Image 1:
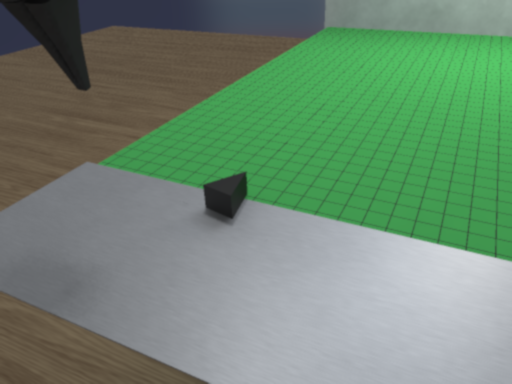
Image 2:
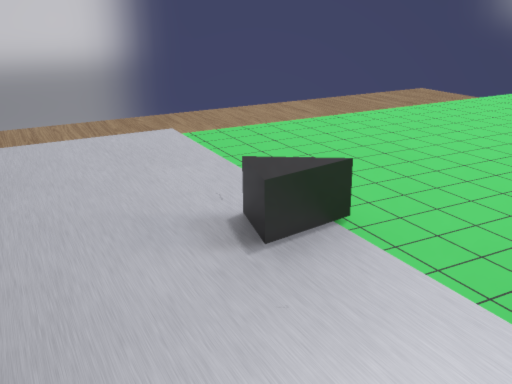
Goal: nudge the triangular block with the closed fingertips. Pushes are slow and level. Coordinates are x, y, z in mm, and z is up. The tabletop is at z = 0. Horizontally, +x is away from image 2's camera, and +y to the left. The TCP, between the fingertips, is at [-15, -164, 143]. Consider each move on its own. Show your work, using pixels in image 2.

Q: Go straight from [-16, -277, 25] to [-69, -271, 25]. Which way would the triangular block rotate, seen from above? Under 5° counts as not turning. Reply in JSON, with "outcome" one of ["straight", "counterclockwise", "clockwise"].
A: Center of mass: [286, 194]
Path: [292, 144] to [287, 172]
The line of the push goes through the center of mass.
That leaves almost no lever to turn it.
Answer: {"outcome": "straight"}

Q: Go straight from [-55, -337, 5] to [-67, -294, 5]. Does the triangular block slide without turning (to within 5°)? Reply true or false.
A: Center of mass: [286, 194]
Path: [416, 199] to [333, 209]
Looking along the push, its line passes 1 mm left of the center of mass.
That leaves almost no lever to turn it.
Answer: true
